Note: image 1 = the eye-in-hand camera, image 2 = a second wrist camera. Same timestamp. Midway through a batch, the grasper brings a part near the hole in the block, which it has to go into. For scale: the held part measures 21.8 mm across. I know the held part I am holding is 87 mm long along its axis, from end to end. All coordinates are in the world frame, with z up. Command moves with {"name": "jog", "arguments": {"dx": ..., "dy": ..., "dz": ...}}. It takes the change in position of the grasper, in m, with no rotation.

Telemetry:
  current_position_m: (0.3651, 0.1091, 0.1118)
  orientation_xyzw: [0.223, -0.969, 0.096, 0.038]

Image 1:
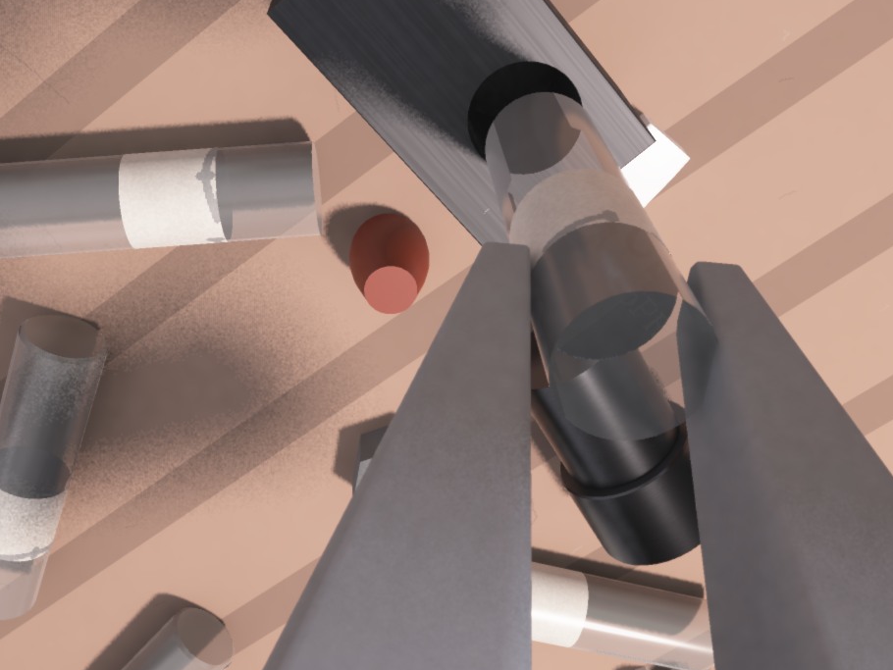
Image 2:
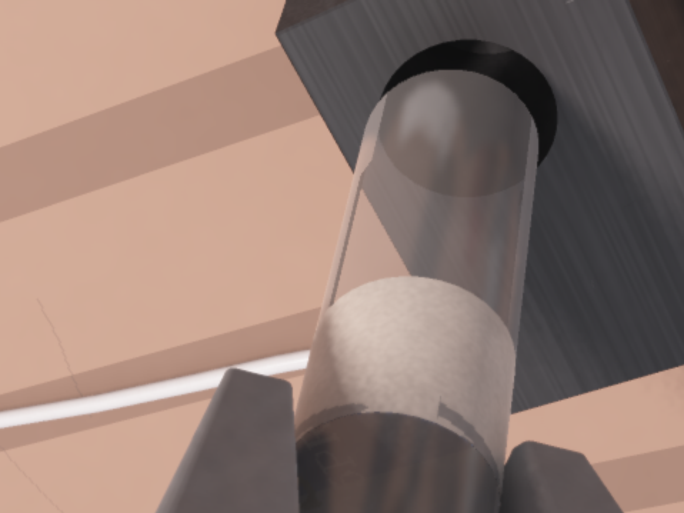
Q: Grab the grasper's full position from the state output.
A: (0.3651, 0.1091, 0.1118)
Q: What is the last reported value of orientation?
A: [0.223, -0.969, 0.096, 0.038]
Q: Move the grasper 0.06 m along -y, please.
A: {"name": "jog", "arguments": {"dx": 0.0000, "dy": -0.0600, "dz": 0.0000}}
